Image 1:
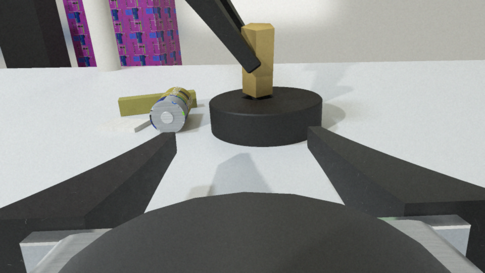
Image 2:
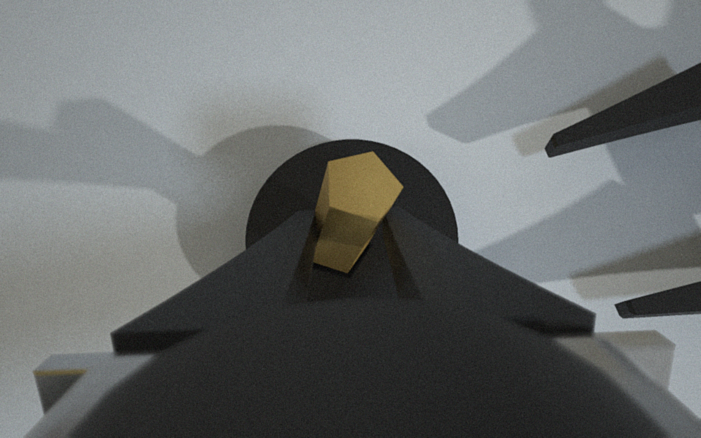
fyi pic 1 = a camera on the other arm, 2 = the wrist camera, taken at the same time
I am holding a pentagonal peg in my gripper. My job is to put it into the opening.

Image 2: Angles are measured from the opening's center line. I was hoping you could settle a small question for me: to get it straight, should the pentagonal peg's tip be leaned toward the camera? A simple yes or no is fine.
No
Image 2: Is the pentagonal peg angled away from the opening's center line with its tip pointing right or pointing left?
left
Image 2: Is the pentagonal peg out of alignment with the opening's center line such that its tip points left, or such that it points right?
left
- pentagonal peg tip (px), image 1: (257, 91)
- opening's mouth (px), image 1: (258, 96)
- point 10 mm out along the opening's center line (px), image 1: (257, 86)
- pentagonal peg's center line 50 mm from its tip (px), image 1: (258, 38)
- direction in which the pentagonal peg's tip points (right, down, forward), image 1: [0.02, 0.84, 0.54]
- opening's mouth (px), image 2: (337, 246)
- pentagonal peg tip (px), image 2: (336, 244)
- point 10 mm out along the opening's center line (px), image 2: (337, 241)
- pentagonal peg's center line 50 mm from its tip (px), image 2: (356, 198)
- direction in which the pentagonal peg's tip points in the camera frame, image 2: [-0.18, 0.40, 0.90]
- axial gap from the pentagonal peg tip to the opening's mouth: 5 mm
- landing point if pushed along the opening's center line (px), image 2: (336, 247)
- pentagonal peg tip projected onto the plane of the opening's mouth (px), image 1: (258, 96)
